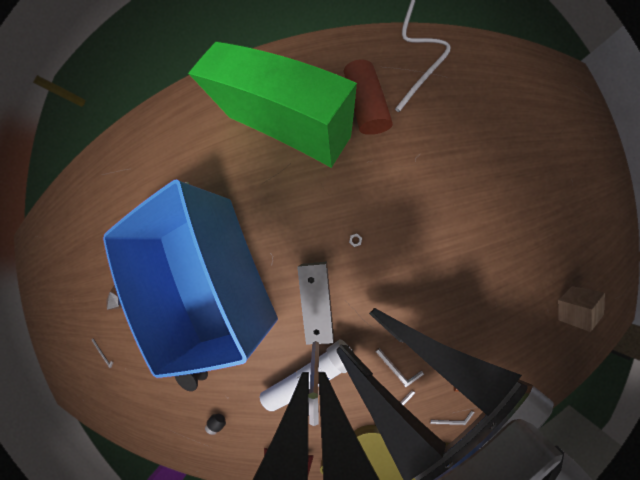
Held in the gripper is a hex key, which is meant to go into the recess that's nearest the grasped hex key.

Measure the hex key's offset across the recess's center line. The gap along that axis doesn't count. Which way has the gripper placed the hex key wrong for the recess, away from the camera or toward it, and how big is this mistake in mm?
Toward the camera, 3 mm.
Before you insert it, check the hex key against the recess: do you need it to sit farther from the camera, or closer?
Farther
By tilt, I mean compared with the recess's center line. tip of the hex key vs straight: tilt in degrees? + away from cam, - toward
-5°
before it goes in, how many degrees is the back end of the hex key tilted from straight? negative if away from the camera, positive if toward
-5°
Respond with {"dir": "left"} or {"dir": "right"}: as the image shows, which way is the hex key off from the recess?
{"dir": "right"}
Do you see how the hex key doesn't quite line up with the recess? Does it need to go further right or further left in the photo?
It needs to go further left.
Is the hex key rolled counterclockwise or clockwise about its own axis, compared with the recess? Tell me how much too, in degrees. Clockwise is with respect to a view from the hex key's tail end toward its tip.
Unclear from this view: somewhere between 17 degrees clockwise and 23 degrees counterclockwise. A closer look or another angle would help.
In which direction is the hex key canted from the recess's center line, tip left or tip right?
left
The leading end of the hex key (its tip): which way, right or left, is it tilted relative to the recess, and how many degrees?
Left, 5°
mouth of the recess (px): [316, 332]
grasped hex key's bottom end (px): [315, 343]
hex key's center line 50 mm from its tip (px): [313, 393]
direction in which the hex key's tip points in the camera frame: [0.03, -0.08, 1.00]
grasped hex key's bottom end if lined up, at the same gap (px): [312, 347]
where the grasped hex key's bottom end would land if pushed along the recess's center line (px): [319, 328]
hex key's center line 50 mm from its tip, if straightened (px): [306, 385]
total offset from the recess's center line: 4 mm
